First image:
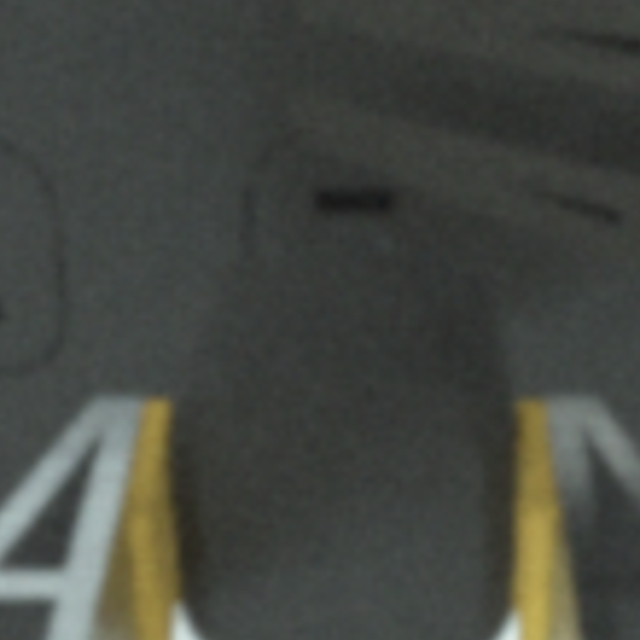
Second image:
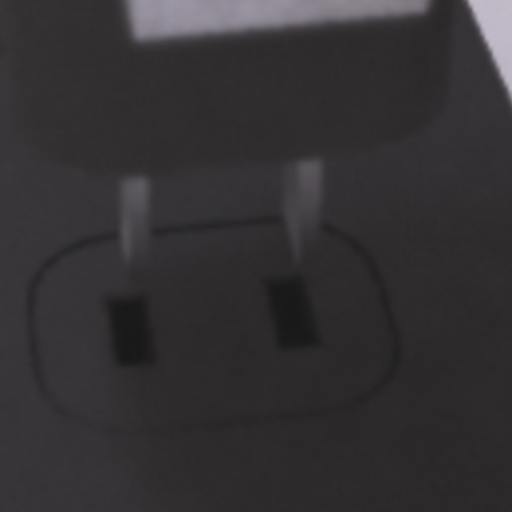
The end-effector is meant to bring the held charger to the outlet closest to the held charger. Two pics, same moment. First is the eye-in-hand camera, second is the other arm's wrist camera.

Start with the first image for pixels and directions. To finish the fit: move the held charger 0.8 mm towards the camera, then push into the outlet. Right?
Not yet. That move goes the wrong way. Move the held charger 0.8 mm away from the camera. Then push it straight in.
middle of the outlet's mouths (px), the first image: (355, 258)
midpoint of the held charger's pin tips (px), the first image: (354, 286)
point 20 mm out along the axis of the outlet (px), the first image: (351, 362)
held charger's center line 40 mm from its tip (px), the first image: (345, 531)
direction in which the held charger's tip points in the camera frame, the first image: [0.02, -0.49, 0.87]
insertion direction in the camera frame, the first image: [0.02, -0.49, 0.87]
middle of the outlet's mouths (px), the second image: (210, 319)
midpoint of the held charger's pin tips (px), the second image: (218, 250)
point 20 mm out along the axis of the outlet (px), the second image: (206, 116)
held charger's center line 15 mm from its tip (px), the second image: (216, 93)
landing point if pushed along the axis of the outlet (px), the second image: (220, 318)
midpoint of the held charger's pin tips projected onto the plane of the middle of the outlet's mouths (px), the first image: (355, 251)
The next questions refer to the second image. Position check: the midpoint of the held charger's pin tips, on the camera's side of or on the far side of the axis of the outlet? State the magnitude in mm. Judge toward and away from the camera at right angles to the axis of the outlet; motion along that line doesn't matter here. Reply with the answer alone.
far side, 0.1 mm
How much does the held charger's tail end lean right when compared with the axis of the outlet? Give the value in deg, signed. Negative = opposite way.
0
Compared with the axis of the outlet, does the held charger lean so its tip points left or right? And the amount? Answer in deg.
0°
